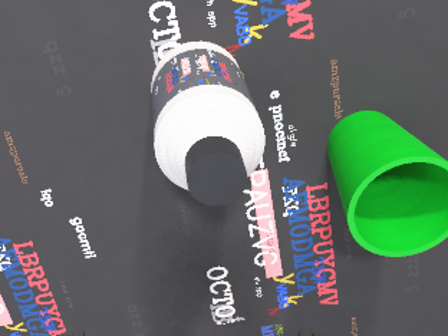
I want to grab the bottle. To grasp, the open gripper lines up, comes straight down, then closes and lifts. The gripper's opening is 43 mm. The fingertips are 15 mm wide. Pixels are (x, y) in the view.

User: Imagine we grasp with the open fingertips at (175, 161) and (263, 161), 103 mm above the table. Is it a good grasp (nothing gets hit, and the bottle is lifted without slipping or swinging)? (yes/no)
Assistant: yes
